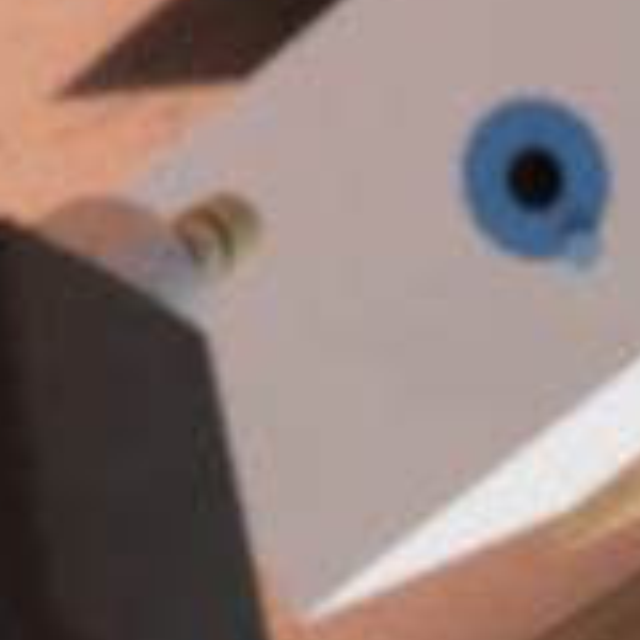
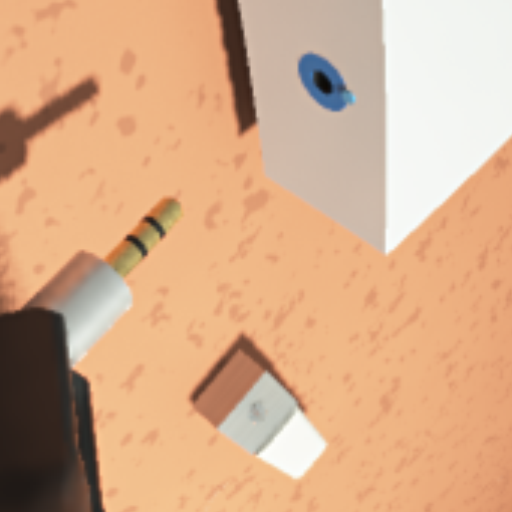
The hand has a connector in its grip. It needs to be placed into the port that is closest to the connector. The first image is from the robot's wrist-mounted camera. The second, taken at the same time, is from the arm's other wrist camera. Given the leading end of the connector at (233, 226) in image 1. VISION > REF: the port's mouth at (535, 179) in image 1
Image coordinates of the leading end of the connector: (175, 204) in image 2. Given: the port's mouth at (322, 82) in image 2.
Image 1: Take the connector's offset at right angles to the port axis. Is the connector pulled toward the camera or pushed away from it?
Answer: pushed
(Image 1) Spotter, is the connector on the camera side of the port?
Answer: No
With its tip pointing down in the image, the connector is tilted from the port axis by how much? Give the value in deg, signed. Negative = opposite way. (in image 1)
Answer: -9
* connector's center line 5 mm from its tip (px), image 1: (191, 251)
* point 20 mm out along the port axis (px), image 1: (378, 207)
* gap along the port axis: 26 mm
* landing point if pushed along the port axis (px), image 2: (311, 99)
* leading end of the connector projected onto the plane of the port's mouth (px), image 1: (452, 187)
